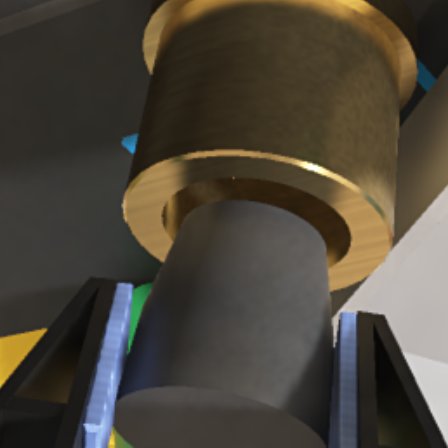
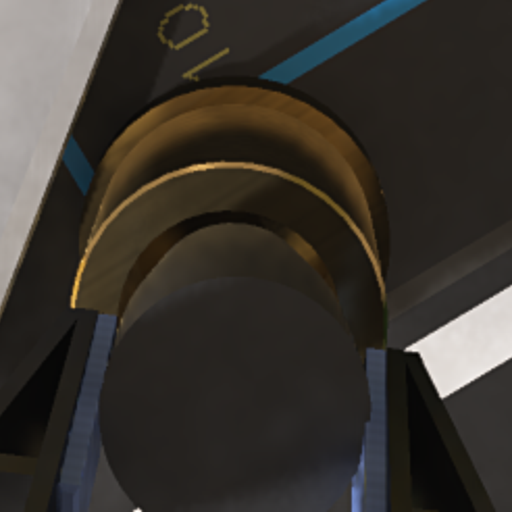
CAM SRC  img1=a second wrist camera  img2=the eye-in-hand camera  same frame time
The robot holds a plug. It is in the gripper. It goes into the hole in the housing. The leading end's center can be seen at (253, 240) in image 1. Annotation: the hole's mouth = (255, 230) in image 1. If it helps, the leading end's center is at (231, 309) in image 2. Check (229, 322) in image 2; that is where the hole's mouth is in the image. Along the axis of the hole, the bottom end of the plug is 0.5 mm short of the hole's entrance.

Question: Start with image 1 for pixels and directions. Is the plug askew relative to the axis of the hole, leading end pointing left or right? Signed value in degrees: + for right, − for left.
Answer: 2
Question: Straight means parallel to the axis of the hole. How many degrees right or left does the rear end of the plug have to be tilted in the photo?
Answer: 2° right.
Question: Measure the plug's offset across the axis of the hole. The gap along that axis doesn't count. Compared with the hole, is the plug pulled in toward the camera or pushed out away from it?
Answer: Pushed out
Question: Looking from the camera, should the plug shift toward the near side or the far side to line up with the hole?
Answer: Near side
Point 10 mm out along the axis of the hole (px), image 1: (244, 314)
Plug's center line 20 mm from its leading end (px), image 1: (221, 417)
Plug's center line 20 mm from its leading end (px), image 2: (234, 400)
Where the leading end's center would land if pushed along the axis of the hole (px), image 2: (231, 307)
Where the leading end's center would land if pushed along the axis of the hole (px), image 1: (254, 236)
